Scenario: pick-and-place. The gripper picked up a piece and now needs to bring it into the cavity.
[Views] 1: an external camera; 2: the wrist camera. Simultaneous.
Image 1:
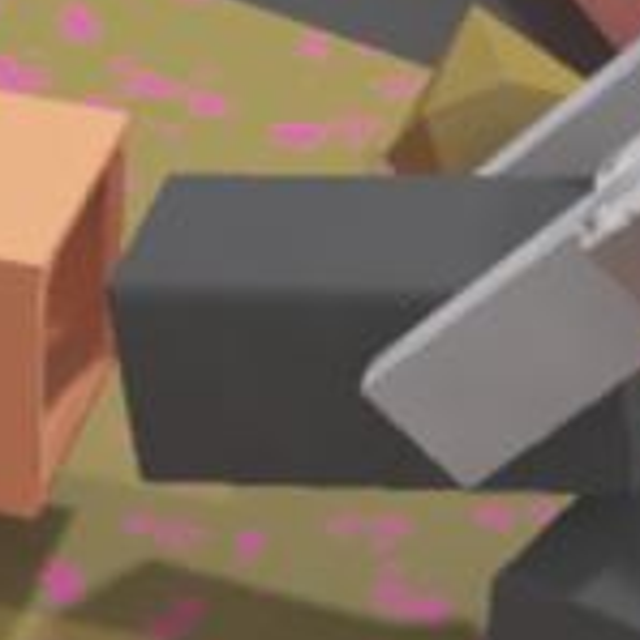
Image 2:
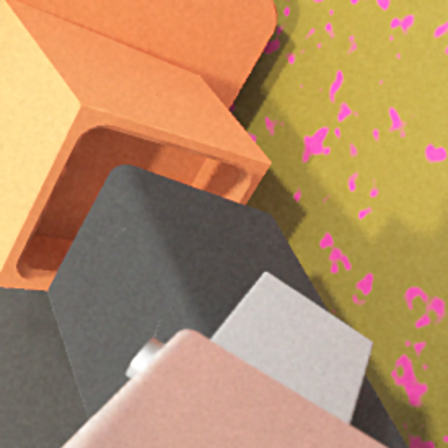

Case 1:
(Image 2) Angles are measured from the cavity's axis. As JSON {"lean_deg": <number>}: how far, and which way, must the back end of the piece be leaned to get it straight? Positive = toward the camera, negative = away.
{"lean_deg": -8.3}

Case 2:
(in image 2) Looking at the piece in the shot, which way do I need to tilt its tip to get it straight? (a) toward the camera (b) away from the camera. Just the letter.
a

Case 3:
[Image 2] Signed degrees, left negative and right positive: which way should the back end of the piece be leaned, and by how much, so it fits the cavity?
+7.5°

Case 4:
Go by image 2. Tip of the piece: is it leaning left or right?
Right.

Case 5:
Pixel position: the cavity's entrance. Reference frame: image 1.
(83, 313)

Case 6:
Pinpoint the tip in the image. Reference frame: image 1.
(155, 326)

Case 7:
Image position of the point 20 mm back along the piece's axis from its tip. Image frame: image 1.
(277, 328)

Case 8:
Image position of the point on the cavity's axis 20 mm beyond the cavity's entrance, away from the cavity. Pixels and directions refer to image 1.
(206, 335)

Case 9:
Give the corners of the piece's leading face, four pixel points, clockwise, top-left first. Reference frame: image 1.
(169, 170), (202, 361), (140, 486), (104, 288)

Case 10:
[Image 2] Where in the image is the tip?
(166, 254)

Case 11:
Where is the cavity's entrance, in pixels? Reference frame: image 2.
(142, 220)

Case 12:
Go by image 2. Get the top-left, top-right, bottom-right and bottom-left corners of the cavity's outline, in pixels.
(93, 129), (249, 173), (178, 289), (21, 273)

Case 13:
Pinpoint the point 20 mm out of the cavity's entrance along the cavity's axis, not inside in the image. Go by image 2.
(184, 279)

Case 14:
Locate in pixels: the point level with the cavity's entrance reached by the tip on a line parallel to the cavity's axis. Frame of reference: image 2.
(142, 220)

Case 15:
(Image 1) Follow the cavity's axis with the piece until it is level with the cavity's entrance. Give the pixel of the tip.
(83, 313)
